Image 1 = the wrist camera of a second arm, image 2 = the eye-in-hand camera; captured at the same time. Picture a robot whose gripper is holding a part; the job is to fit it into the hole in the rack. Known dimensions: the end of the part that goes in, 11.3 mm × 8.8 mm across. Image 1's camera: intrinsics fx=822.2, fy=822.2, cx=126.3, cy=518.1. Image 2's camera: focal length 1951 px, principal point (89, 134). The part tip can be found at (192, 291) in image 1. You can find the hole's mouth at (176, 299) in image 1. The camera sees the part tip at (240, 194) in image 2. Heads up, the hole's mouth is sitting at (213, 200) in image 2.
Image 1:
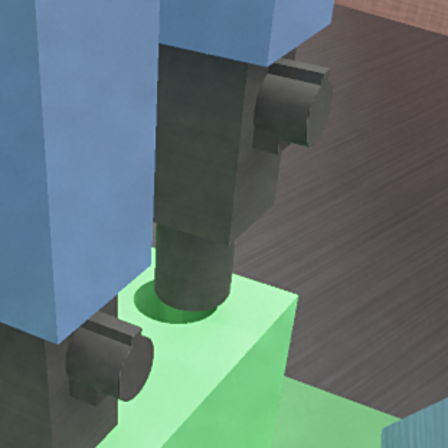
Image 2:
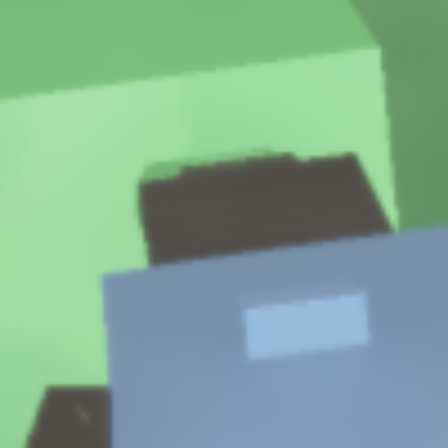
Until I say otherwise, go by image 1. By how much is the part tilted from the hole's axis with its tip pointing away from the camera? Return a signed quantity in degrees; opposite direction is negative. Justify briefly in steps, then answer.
Tip at (192, 291)
30 mm back along its center line: (208, 71)
If it were straight, that would be at (208, 71)
The difference has a component of 0.0 px away from the camera
At about 3.02 px/mm, that's 0.0 / 3.02 = 0.0 mm
Its rear end leans asin(0.0 / 30) = 0° that way
So: 0

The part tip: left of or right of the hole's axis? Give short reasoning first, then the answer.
Tip at (192, 291), hole at (176, 299)
Gap along the axis ≈ 1.7 mm
Pushed straight in, it lands at (191, 301)
Its miss has a component of 15.1 px right
Scale that way ≈ 6.74 px/mm
Offset = 15.1 / 6.74 = 2.2 mm
So: Right

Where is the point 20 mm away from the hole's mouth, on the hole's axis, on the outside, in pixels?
(183, 166)

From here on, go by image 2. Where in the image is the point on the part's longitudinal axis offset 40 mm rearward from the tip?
(301, 405)

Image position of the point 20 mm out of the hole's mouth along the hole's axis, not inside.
(236, 291)

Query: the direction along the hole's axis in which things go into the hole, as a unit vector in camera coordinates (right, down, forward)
[-0.02, -0.30, 0.96]

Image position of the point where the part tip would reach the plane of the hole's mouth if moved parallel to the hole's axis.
(238, 188)
